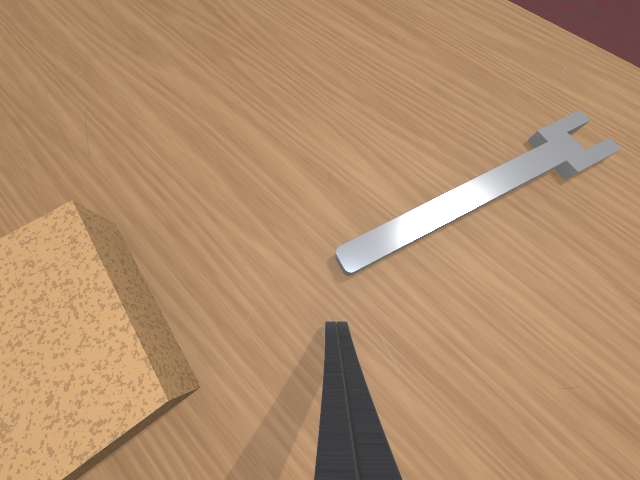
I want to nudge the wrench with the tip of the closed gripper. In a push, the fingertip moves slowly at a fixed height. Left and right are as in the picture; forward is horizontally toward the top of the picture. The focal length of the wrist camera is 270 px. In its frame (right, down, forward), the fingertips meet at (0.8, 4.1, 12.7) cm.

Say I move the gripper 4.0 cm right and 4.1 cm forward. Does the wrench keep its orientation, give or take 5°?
Yes.
